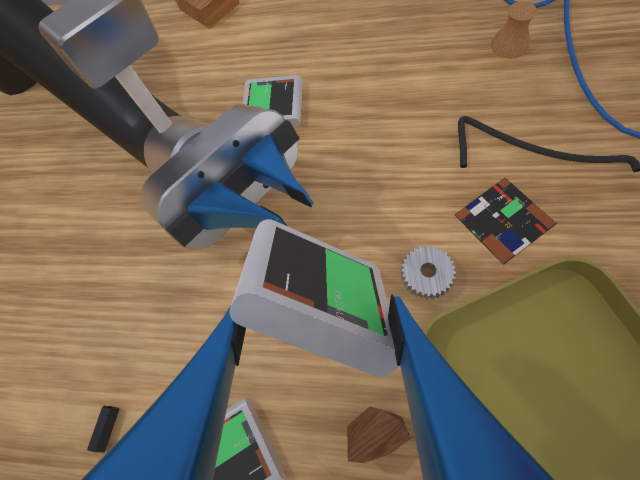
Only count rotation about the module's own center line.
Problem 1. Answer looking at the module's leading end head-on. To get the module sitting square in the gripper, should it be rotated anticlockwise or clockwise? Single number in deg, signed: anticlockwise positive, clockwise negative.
-26
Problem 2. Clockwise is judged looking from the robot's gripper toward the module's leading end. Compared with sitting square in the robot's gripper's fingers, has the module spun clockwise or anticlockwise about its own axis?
clockwise
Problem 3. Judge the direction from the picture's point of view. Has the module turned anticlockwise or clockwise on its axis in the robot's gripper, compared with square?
clockwise
